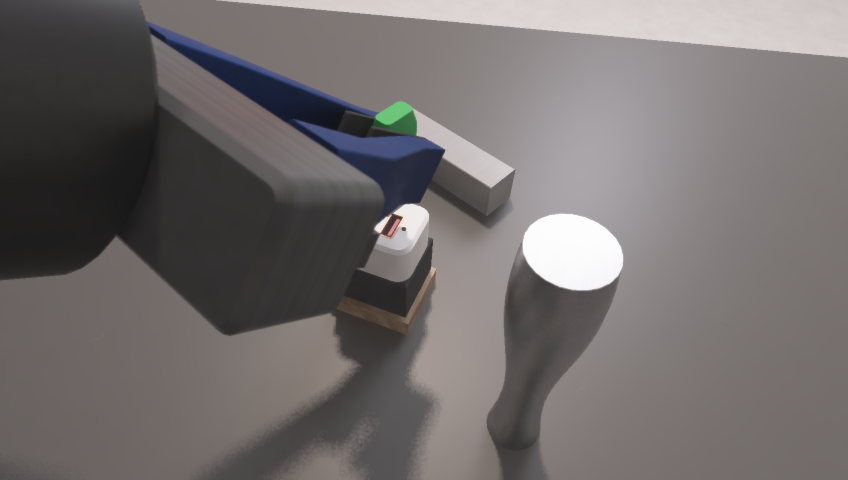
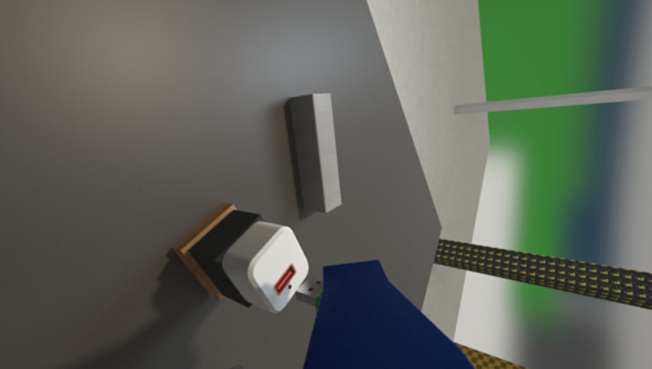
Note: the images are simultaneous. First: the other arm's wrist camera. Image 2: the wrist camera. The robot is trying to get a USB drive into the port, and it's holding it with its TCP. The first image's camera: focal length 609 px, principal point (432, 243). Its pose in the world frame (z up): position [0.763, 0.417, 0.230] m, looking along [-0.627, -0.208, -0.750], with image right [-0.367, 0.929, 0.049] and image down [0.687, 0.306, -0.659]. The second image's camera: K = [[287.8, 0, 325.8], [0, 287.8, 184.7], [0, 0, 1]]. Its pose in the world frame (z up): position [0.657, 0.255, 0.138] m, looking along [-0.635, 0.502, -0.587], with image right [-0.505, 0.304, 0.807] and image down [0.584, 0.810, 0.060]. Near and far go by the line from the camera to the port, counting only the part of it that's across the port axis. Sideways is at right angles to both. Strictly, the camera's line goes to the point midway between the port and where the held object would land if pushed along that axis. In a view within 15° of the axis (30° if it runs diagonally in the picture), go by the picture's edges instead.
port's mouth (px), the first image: (391, 225)
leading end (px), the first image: (394, 207)
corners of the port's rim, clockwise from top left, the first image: (392, 213), (403, 216), (391, 237), (379, 233)
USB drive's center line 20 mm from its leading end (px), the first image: (394, 168)
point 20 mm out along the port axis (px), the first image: (391, 189)
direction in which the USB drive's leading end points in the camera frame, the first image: [-0.05, 0.66, 0.75]
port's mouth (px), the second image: (285, 279)
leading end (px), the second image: (304, 286)
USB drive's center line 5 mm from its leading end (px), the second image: (313, 290)
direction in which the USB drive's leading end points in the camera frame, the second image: [-0.81, -0.06, 0.59]
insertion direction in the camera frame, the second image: [-0.81, -0.06, 0.59]
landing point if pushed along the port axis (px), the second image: (286, 280)
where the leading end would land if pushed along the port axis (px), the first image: (394, 225)

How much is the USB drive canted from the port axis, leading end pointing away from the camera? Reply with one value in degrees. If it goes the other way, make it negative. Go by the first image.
0

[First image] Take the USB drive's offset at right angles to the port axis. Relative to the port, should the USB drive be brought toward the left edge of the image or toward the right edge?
It should be brought toward the left edge.

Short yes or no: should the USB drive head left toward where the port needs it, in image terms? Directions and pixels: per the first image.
Yes

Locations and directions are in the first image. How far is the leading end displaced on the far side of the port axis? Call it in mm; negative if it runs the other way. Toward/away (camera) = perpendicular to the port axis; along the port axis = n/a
0

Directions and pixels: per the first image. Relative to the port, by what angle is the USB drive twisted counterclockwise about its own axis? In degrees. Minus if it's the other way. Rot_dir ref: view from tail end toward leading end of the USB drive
-19
